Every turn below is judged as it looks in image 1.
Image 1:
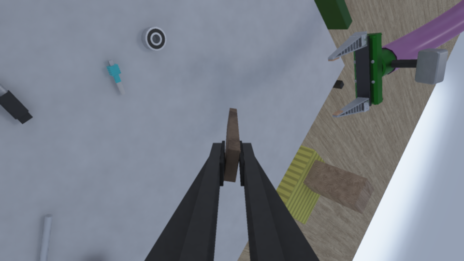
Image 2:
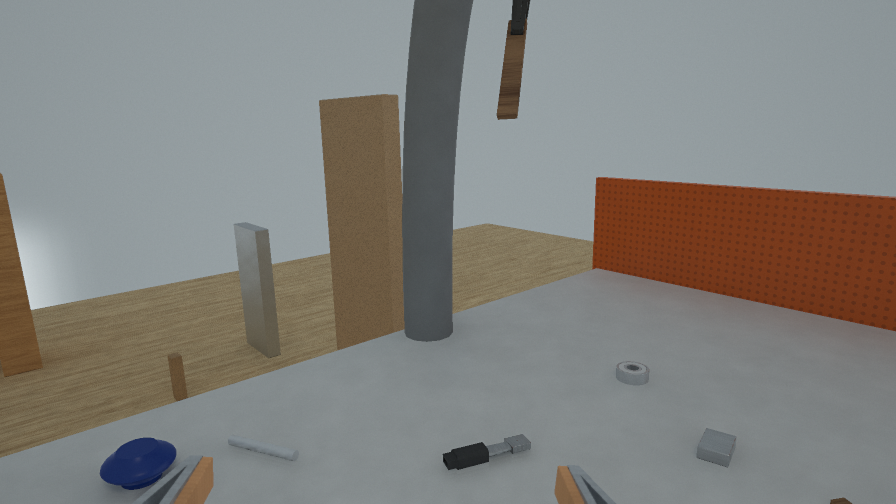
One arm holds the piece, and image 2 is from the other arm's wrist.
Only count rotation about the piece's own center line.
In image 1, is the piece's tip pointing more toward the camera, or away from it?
away
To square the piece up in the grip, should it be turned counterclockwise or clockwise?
counterclockwise
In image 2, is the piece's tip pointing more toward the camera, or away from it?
toward
